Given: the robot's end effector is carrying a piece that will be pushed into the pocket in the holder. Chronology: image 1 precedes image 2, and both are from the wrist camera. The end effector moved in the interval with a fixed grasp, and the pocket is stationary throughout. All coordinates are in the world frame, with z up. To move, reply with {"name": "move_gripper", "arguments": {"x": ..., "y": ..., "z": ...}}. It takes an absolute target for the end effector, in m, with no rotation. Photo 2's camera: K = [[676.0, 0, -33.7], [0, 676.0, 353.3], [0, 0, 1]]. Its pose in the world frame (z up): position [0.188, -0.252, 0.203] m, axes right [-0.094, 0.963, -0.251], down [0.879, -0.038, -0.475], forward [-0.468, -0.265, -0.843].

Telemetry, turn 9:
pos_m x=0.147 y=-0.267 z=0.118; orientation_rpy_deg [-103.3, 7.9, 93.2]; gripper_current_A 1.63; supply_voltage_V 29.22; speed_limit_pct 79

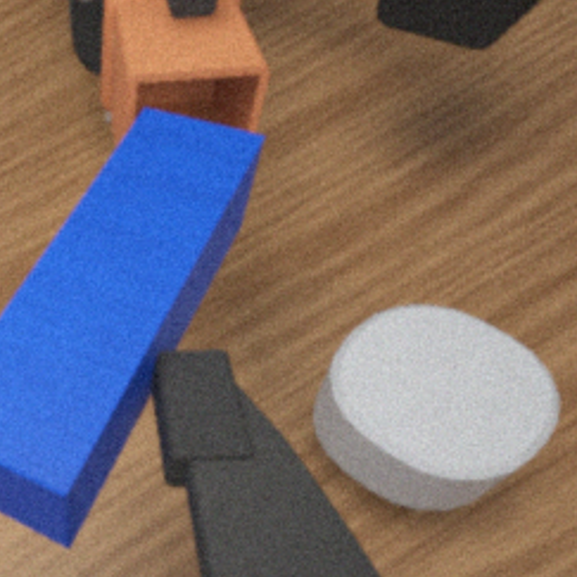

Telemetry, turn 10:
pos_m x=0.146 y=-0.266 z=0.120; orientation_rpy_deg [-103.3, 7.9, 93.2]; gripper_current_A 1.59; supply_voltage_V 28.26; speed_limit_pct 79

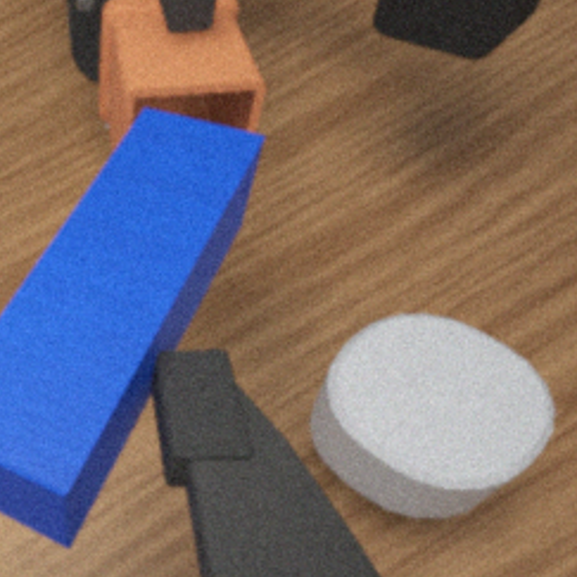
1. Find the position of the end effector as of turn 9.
x=0.147 y=-0.267 z=0.118

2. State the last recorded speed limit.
79%

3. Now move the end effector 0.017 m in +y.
{"name": "move_gripper", "arguments": {"x": 0.146, "y": -0.249, "z": 0.120}}
